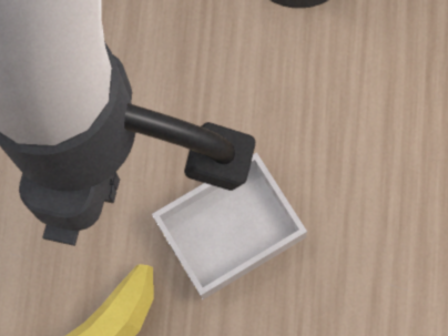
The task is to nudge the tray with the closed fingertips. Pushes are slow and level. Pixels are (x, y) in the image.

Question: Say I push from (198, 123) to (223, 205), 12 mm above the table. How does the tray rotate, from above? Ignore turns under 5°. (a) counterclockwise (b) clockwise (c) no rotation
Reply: c
